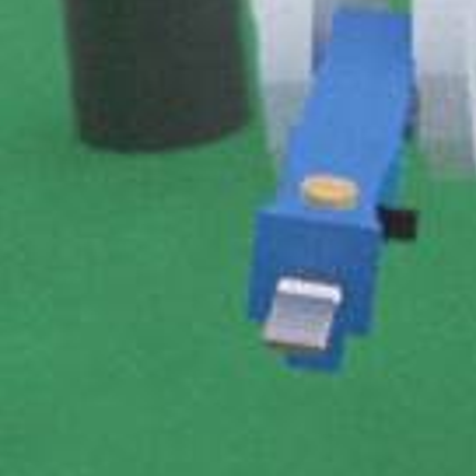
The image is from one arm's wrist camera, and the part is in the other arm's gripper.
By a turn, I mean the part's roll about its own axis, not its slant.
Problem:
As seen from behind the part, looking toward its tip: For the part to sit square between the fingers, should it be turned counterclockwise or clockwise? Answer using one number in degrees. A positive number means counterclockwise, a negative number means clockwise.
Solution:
-11.8

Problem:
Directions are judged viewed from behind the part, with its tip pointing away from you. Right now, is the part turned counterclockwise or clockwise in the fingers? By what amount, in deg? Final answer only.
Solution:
counterclockwise, 11.8 degrees

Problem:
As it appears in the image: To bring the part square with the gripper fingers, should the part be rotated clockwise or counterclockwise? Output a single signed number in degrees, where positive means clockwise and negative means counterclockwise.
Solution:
-11.8

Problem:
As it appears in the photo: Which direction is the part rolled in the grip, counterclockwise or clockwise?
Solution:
clockwise
